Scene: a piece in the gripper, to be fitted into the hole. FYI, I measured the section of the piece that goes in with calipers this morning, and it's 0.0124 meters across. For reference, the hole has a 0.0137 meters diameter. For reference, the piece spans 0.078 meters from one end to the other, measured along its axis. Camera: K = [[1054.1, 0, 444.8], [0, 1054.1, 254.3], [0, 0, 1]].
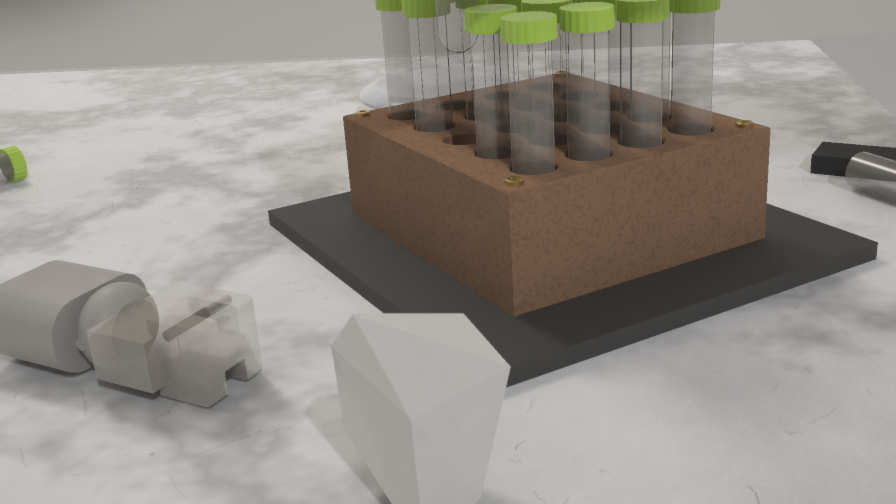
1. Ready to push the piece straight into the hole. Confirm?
Yes. It's lined up and straight, so guide it straight in.
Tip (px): (459, 52)
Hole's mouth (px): (464, 138)
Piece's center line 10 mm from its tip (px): (457, 19)
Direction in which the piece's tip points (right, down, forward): [0.07, 0.92, 0.38]
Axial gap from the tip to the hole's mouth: 28 mm
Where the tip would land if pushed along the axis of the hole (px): (464, 138)
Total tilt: 0 degrees
